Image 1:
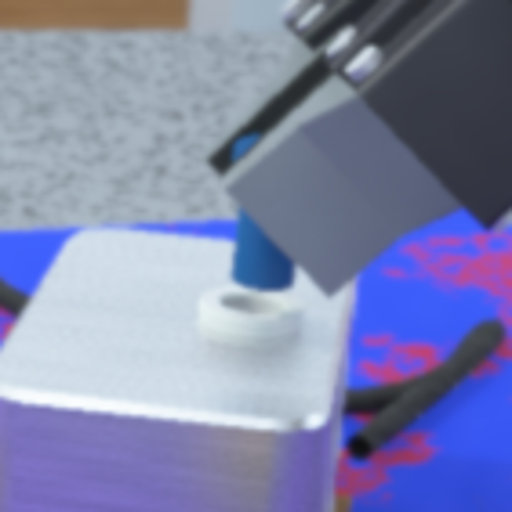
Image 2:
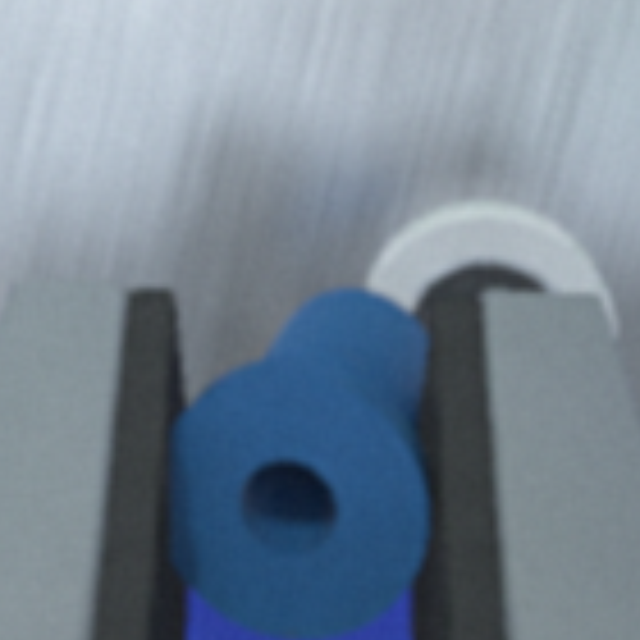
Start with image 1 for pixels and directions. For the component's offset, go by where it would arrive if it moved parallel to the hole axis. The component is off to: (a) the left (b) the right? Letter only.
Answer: b
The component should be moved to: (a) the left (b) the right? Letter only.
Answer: a
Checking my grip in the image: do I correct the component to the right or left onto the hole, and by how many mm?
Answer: Left, 1.0 mm
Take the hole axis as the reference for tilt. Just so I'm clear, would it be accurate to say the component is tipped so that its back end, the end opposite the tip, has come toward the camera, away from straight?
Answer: Yes
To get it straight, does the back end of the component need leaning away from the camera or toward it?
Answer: Away from the camera
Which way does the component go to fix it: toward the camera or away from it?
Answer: Away from the camera, 7.1 mm.
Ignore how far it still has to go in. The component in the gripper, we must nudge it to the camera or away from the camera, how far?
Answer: Away from the camera, 7.1 mm.
